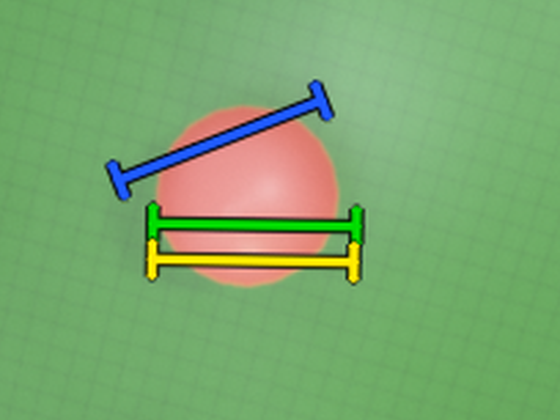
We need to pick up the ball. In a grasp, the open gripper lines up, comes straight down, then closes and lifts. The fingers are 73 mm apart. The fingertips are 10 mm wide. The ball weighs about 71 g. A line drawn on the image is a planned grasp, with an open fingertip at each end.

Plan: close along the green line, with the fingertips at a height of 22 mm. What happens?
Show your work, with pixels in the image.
Open fingertips: [153, 223] and [356, 226]
Way in: clear.
The fingers overlap it by 38 mm from their tips.
Width at the pads: 59 mm
Once gripped, the pads press on it about 10° from head-on.
Weight: about 71 g
Center of mass: [249, 195], 12 mm horizontally from the middle of where it's gripped
The pads can hold that.
Answer: It's held firmly, and lifts cleanly.
